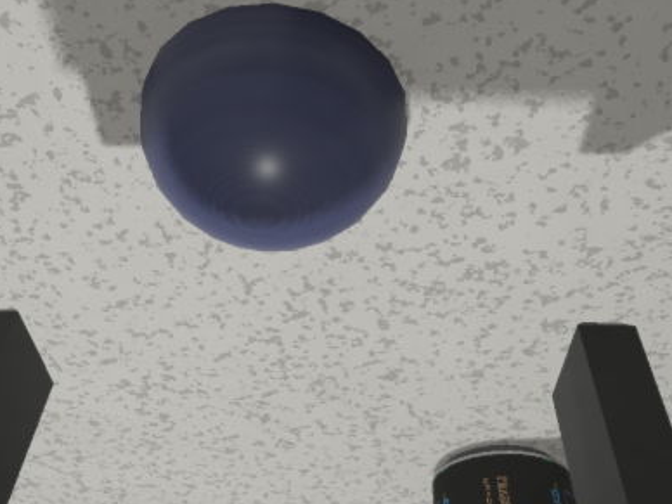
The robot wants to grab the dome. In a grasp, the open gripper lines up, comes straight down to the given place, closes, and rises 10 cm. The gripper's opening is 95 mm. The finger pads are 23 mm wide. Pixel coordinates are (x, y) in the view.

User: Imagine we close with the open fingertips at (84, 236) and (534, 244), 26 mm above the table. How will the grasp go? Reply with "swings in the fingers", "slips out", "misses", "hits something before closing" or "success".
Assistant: slips out
